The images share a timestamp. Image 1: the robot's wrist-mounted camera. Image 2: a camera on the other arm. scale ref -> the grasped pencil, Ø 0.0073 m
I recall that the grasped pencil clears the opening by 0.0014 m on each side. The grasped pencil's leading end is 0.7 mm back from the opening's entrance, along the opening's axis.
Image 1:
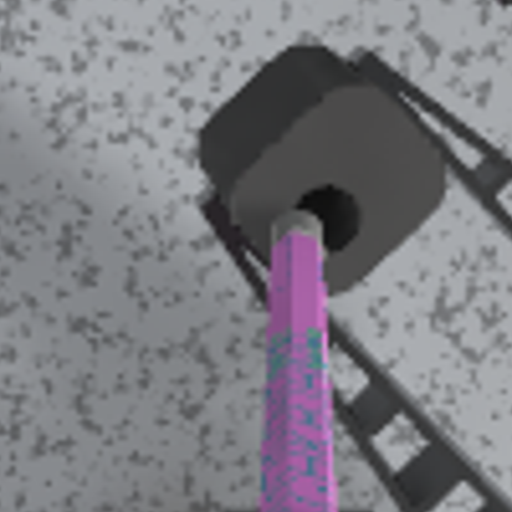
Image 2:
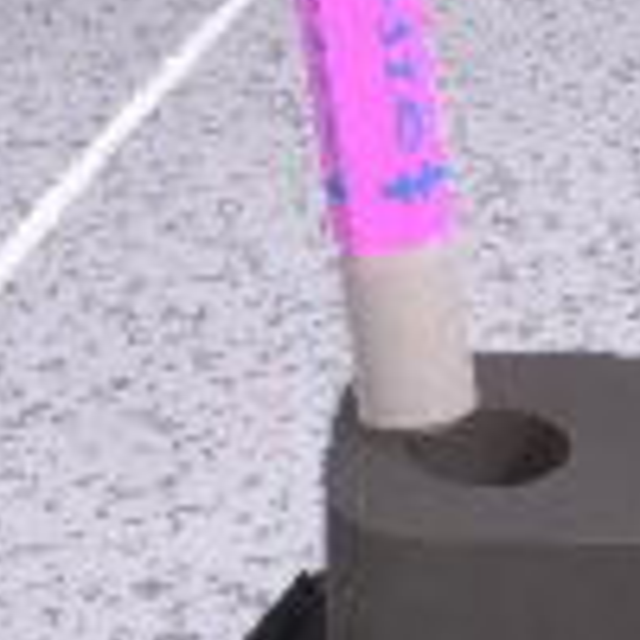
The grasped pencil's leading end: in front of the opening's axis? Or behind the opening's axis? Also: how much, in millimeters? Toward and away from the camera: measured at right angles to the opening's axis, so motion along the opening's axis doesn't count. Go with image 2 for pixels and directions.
Behind, 2.0 mm
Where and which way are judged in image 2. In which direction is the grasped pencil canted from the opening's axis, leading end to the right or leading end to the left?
Right
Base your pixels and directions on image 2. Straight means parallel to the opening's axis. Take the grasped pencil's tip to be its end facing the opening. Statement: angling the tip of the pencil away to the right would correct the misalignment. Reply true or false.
false
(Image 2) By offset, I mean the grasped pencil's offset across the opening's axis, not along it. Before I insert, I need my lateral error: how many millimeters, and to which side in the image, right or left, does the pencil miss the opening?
4.2 mm, left
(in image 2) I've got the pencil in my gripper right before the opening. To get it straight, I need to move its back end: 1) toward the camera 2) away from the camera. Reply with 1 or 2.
1
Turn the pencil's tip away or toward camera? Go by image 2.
away
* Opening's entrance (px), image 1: (326, 220)
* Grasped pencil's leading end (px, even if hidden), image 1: (296, 233)
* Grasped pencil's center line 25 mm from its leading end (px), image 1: (297, 284)
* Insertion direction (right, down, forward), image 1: [-0.20, -0.27, 0.94]
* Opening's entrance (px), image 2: (488, 446)
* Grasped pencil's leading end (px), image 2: (420, 422)
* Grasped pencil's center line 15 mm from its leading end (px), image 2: (385, 190)
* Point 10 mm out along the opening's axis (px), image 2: (489, 299)
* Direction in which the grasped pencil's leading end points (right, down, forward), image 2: [0.12, 0.95, 0.28]
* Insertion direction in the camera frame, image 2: [-0.02, 0.91, 0.41]
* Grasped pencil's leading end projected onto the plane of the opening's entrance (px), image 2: (420, 431)
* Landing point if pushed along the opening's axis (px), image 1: (295, 232)
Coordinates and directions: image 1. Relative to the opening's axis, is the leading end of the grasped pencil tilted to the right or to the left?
Right
